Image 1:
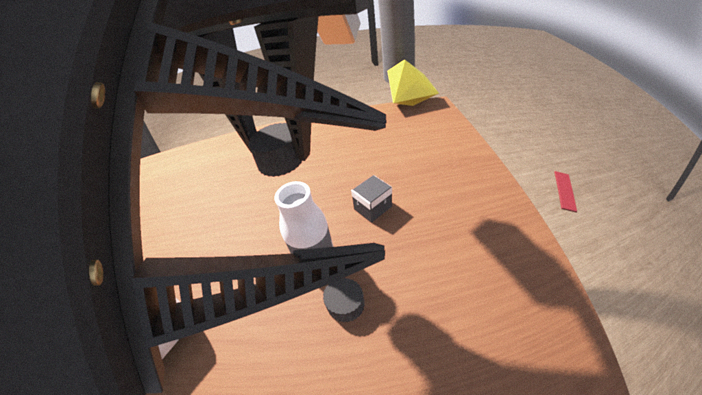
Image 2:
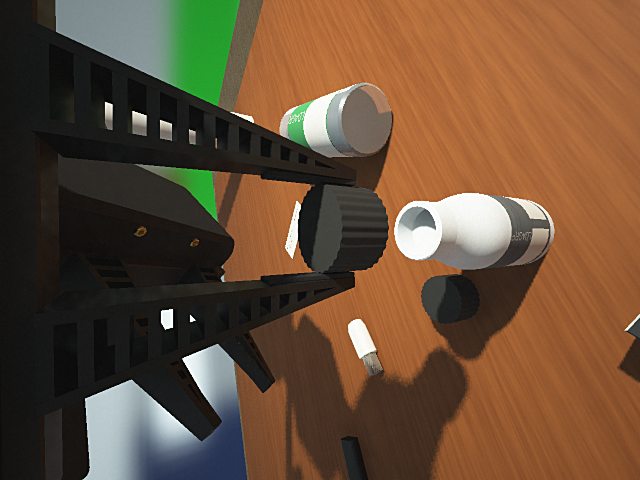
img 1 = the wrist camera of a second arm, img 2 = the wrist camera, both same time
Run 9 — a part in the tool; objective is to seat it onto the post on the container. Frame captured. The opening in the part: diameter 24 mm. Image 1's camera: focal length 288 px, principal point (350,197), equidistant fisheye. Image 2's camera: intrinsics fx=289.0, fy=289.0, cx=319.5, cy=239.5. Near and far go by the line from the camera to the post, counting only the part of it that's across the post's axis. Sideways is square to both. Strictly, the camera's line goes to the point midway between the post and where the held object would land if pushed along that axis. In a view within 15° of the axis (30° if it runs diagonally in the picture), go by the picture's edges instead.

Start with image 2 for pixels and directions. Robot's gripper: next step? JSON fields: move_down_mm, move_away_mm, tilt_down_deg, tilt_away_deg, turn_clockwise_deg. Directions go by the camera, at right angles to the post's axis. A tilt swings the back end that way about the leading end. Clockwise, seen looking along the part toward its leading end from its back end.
{"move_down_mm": 0.2, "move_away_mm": 0.0, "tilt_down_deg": 0, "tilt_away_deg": 0, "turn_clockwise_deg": 0}
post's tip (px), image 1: (292,193)
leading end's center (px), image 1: (280,160)
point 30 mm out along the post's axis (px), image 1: (279,157)
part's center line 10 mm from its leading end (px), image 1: (276,146)
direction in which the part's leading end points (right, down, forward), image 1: [0.11, 0.69, 0.71]
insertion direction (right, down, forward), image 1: [0.10, 0.69, 0.72]
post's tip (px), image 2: (415,230)
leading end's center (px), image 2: (359,229)
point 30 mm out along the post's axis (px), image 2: (353,229)
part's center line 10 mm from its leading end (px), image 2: (335,228)
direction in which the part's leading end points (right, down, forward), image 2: [0.86, 0.00, 0.51]
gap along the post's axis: 27 mm
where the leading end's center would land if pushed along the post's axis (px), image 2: (415,230)
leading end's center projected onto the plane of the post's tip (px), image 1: (291,193)
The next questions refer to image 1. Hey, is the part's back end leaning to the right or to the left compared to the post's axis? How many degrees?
0°
